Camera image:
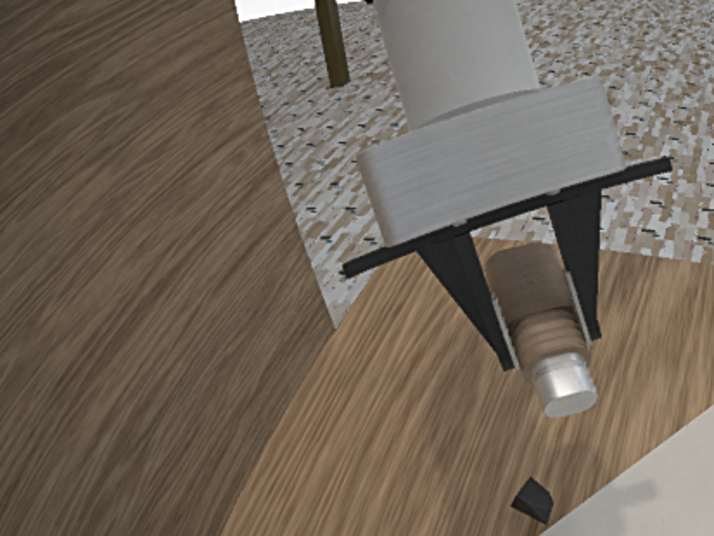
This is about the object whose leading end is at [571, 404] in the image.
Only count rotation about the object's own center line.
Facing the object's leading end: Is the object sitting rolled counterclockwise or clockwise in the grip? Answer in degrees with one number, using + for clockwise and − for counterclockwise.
9
